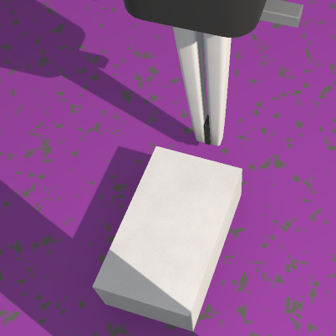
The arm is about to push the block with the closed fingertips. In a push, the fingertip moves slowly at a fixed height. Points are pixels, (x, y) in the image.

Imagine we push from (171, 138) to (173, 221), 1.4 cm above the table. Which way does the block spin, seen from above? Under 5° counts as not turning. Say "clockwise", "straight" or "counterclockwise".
straight

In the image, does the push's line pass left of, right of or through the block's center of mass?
Through it

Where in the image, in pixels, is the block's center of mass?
(174, 236)

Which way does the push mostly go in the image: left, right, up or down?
down
